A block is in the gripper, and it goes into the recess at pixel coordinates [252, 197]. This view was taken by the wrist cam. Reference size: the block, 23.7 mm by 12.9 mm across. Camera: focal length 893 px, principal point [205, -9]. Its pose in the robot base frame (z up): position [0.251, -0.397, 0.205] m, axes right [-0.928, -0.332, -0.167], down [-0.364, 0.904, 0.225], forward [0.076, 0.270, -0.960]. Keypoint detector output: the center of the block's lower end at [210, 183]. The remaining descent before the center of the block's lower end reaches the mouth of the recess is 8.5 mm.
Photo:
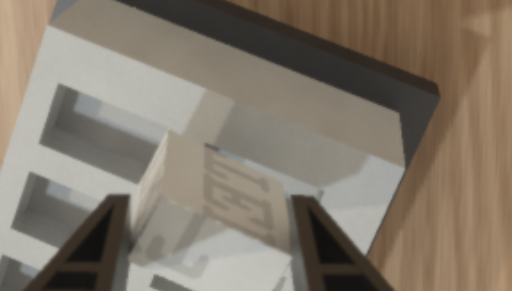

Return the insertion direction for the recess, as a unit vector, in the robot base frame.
[0.00, 0.00, -1.00]
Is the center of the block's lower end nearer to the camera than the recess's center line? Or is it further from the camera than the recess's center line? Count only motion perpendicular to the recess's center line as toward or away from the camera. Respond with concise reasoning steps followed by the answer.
Leading end at [210, 183], recess at [252, 197]
Gap along the axis ≈ 8.5 mm
Pushed straight in, it lands at [217, 164]
Its miss has a component of 19.7 px nearer to the camera
Scale that way ≈ 4.67 px/mm
Offset = 19.7 / 4.67 = 4.2 mm
Final answer: nearer
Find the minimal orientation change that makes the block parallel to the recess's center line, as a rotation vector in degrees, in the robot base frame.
[-1, 9, 0]
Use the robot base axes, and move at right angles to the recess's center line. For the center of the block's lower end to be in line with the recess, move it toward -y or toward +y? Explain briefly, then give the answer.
Move to the right ≈ 8.4 mm, along [-1.00, -0.07, 0.00]
Move further from the camera ≈ 4.2 mm, along [-0.07, 1.00, 0.00]
y: 8.4 × -0.07 + 4.2 × 1.0 = 3.6 mm
Final answer: +y
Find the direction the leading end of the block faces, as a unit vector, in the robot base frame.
[0.16, 0.01, -0.99]
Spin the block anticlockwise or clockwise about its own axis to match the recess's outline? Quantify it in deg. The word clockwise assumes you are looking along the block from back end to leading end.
7 deg anticlockwise
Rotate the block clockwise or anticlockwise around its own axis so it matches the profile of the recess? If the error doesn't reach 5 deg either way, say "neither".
anticlockwise
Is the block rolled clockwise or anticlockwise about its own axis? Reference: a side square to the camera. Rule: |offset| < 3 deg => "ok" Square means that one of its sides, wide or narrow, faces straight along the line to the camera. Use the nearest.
clockwise
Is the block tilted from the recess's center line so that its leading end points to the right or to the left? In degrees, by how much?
9 deg left
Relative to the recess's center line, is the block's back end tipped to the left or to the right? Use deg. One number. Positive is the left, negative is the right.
-9
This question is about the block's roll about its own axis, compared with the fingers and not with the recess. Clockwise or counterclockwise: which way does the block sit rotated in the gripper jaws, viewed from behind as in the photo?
Clockwise
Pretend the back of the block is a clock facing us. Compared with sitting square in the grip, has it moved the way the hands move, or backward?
It has moved the way the hands move, 26°.
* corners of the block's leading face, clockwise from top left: [168, 128], [282, 181], [250, 236], [137, 185]
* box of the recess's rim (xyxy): [181, 142, 324, 251]
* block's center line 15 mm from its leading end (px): [209, 225]
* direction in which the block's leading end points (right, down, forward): [0.01, -0.27, 0.96]
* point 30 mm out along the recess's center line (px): [230, 279]
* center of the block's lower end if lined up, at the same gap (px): [246, 217]
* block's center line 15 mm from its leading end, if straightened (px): [196, 221]
